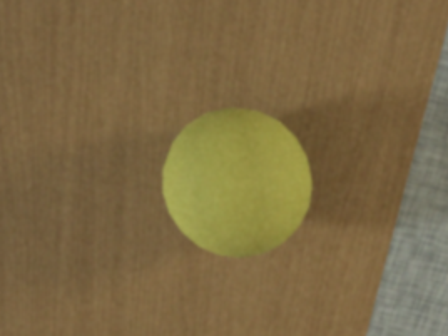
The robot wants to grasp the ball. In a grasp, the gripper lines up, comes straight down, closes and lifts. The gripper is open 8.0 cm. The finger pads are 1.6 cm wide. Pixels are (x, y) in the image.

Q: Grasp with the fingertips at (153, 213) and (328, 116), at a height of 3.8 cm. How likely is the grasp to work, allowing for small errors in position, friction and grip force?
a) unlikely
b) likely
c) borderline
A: c
